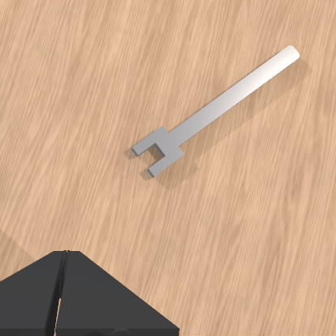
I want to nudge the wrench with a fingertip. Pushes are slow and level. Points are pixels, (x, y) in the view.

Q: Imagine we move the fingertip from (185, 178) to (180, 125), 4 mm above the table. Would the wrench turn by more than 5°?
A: Yes
